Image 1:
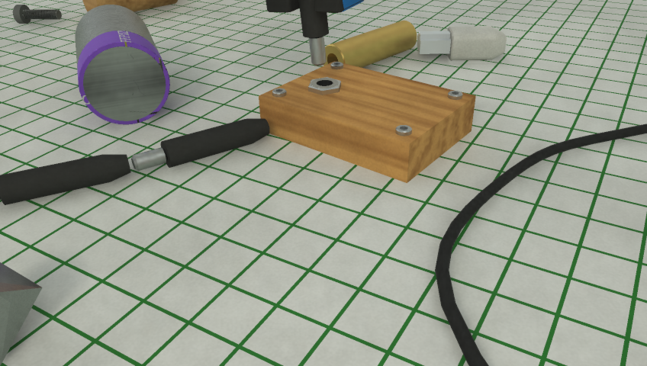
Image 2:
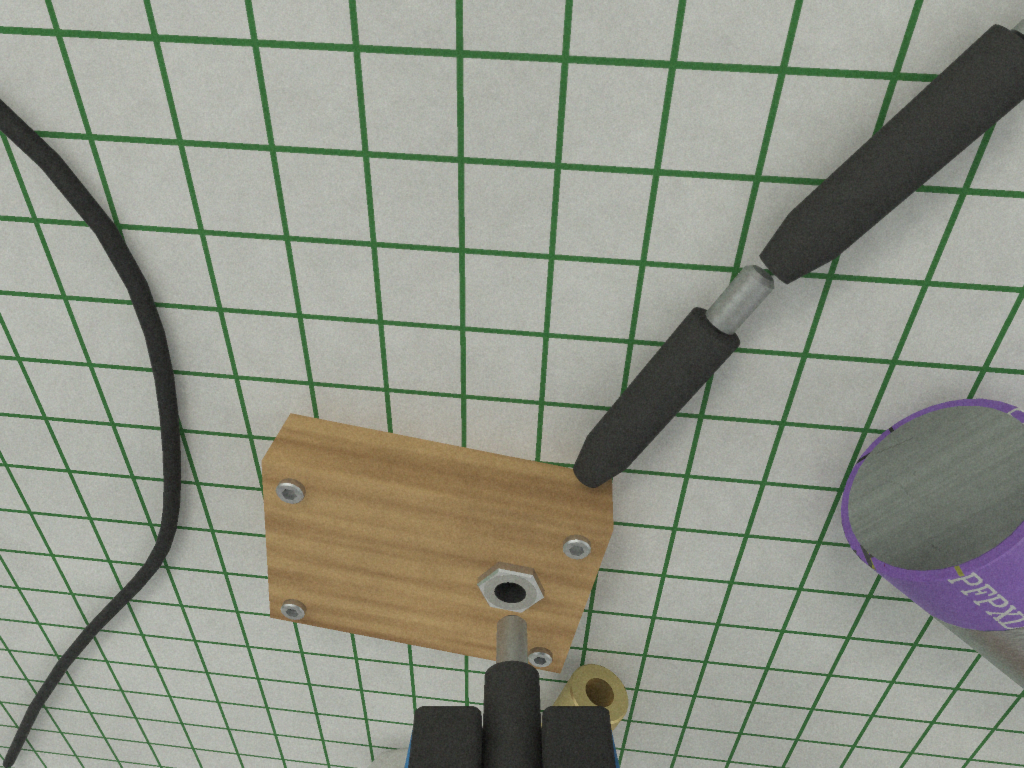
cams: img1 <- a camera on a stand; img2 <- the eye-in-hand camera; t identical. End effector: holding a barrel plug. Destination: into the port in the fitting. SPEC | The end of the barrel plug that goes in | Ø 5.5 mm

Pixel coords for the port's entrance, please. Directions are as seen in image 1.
(324, 83)

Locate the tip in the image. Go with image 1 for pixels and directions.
(319, 64)

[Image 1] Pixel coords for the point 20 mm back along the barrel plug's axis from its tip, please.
(313, 8)

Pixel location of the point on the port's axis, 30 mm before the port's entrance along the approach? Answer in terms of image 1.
(322, 1)

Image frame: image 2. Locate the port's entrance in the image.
(510, 592)

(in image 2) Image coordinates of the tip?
(511, 621)

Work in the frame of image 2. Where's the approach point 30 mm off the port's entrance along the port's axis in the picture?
(490, 746)

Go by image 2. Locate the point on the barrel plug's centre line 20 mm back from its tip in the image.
(511, 728)

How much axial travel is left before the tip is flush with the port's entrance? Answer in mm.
8 mm

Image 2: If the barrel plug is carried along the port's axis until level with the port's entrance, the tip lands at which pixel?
(516, 587)

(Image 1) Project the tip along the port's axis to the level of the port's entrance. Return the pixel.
(319, 84)

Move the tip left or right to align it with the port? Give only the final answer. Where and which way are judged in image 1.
right

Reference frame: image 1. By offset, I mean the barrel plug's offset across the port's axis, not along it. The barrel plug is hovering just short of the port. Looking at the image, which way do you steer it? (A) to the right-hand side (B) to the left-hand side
A

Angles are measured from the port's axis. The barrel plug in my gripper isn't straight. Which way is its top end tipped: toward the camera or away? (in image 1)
Away from the camera.

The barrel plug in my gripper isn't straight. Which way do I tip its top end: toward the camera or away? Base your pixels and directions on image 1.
Toward the camera.

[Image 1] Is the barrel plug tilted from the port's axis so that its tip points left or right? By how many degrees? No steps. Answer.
right, 5°

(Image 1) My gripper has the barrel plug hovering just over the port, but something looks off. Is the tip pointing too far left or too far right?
Too far right.

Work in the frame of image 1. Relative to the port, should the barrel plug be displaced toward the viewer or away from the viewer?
Away from the viewer

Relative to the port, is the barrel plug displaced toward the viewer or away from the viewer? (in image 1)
Toward the viewer

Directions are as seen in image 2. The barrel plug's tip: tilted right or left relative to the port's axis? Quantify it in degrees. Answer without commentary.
left, 6°

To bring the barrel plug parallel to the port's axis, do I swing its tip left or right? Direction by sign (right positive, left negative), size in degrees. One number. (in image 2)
6
